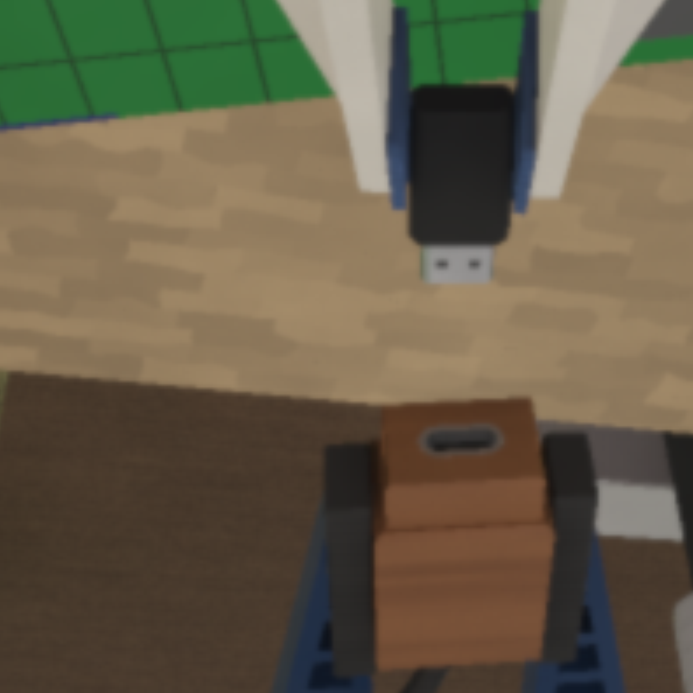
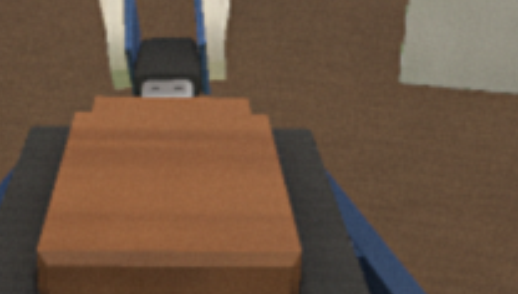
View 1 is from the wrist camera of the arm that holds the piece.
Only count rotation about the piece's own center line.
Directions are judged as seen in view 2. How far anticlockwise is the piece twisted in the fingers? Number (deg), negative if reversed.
-4
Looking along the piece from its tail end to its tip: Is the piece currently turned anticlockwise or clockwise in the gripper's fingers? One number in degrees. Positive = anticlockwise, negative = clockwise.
4
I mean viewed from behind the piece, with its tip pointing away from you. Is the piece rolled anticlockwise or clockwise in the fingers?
Anticlockwise
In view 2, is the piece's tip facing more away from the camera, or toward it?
Toward
